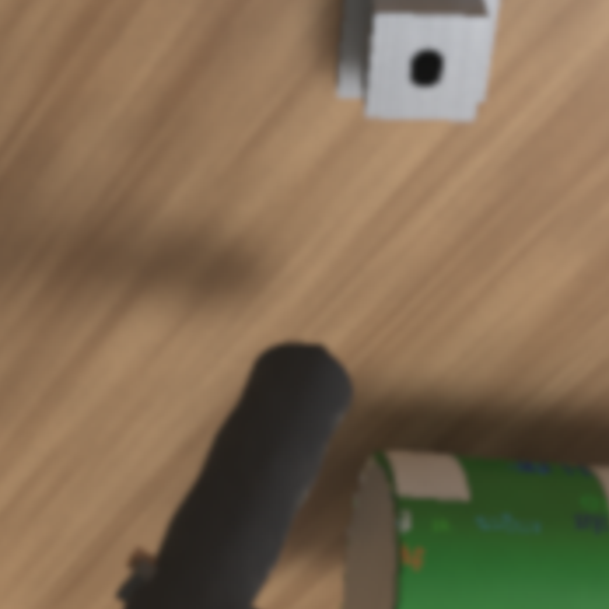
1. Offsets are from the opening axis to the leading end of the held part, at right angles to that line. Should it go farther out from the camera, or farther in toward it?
Farther in toward the camera, 33.0 mm.
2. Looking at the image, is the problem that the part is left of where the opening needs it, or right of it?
It's left of it.
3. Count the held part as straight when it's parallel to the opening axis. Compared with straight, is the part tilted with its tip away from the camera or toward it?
It's tilted with its tip away from the camera.
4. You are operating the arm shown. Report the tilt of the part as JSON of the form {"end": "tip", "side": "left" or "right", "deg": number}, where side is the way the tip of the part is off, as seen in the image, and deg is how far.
{"end": "tip", "side": "right", "deg": 20.6}
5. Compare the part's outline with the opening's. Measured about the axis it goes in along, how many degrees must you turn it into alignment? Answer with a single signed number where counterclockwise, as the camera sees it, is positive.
+26.8 degrees
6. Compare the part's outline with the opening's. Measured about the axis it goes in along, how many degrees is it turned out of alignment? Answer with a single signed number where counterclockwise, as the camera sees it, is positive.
-26.8 degrees
